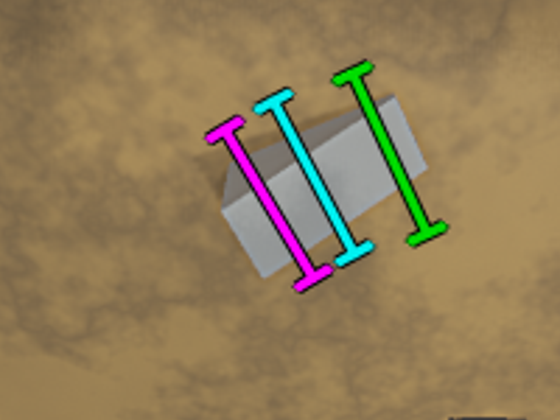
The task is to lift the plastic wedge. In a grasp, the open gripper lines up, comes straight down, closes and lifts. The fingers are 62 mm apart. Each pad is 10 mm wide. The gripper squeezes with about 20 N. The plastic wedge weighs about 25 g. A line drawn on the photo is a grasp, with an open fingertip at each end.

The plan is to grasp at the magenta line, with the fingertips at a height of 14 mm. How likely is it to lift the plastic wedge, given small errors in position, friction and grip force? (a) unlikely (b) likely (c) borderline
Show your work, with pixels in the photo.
Open fingertips: (224, 129) and (313, 278)
Way in: clear.
The fingers overlap it by 15 mm from their tips.
Width at the pads: 27 mm
Once gripped, the pads press on it head-on.
Weight: about 25 g
Center of mass: (305, 188), 12 mm horizontally from the middle of where it's gripped
The pads can hold that.
Answer: b
